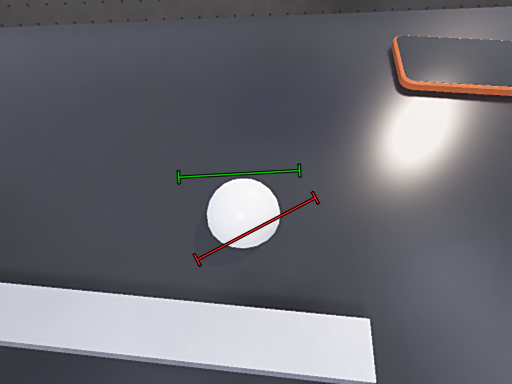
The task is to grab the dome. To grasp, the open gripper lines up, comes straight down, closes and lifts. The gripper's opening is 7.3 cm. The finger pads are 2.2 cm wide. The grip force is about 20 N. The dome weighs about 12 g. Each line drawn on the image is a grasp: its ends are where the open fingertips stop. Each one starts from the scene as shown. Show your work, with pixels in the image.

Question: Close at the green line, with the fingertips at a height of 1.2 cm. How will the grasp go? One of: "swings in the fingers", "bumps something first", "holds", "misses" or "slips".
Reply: Open fingertips: (178, 177) and (299, 170)
Way in: clear.
The fingers overlap it by 0.6 cm from their tips.
They meet a corner or a slope.
That's too steep for friction to hold.
Answer: slips

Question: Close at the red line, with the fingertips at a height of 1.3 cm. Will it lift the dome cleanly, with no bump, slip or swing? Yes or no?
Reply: Open fingertips: (197, 259) and (315, 197)
Way in: clear.
The fingers overlap it by 0.7 cm from their tips.
They meet a corner or a slope.
That's too steep for friction to hold.
Answer: No
